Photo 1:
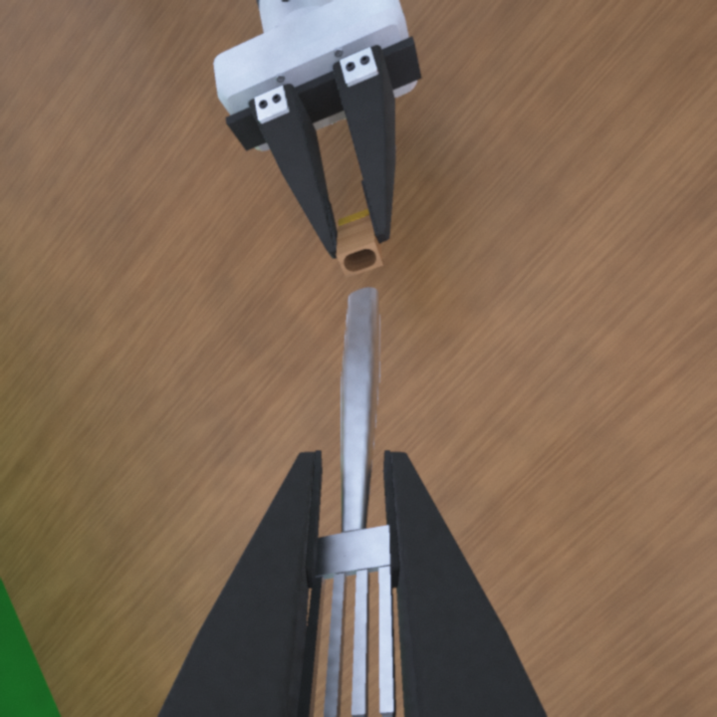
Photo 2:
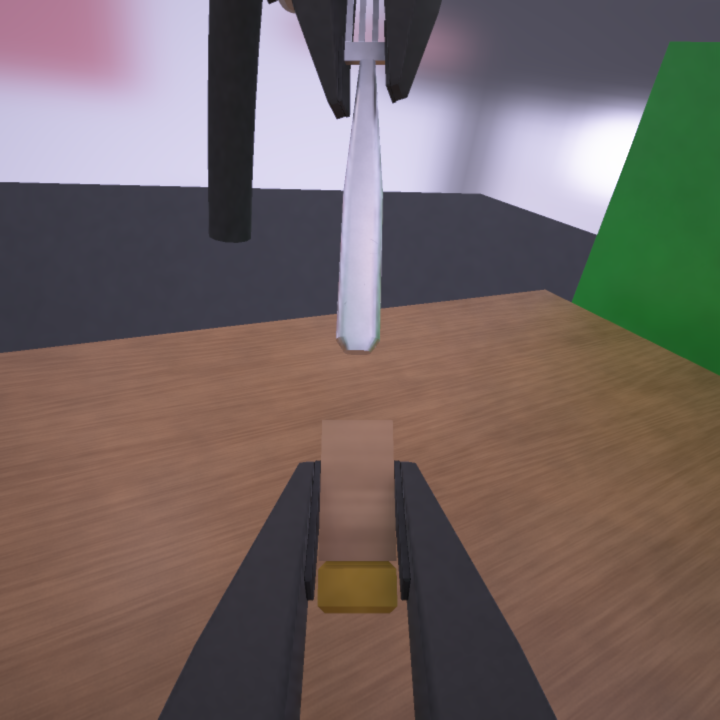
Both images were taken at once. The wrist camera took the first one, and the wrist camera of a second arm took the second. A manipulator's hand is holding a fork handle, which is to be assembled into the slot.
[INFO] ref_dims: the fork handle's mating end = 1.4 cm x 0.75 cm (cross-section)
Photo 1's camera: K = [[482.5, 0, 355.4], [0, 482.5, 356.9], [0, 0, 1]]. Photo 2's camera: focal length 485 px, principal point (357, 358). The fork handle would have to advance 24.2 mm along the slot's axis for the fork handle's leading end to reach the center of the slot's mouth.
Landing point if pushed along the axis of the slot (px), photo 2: (357, 428)
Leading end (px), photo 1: (364, 292)
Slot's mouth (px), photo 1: (359, 260)
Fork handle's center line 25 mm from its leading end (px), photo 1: (362, 322)
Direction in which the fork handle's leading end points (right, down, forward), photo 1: [0.03, -0.59, 0.81]
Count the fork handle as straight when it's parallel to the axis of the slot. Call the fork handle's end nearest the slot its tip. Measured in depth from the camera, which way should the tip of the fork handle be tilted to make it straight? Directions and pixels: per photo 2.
Toward the camera
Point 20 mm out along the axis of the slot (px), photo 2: (357, 360)
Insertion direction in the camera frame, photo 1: [-0.01, -0.60, 0.80]
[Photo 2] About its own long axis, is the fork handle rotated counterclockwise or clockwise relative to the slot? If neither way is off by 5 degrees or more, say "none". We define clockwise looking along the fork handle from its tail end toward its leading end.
none
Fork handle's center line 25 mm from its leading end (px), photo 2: (359, 281)
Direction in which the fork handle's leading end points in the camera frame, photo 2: [-0.03, 0.95, -0.32]
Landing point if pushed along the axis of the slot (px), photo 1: (363, 268)
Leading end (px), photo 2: (357, 352)
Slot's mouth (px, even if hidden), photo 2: (357, 425)
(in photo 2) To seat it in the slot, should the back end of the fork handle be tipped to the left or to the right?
left
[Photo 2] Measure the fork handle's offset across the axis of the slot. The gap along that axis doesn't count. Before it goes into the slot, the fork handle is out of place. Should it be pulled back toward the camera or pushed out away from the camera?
Pulled back
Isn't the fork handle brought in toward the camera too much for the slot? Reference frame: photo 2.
No
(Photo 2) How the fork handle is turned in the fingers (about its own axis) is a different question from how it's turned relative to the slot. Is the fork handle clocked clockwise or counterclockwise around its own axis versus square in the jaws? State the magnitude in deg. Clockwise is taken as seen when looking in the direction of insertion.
19.1 degrees counterclockwise
